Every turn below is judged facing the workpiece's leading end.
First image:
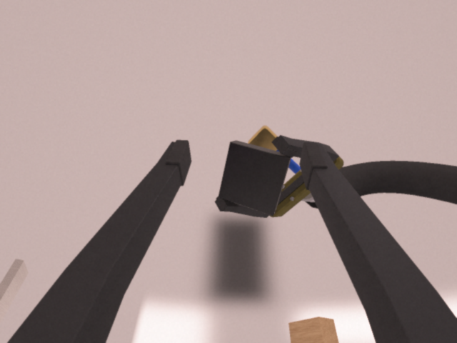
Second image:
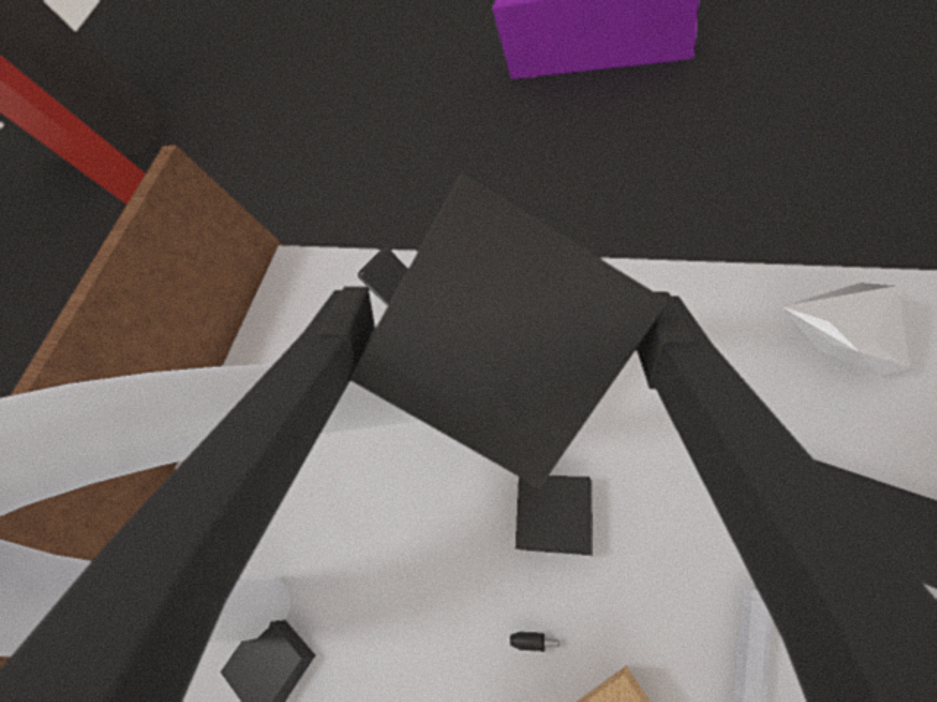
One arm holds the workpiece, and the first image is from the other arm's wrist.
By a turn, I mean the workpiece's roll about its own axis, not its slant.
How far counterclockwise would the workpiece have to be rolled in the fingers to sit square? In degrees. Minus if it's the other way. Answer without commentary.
-30

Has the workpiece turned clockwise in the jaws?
no
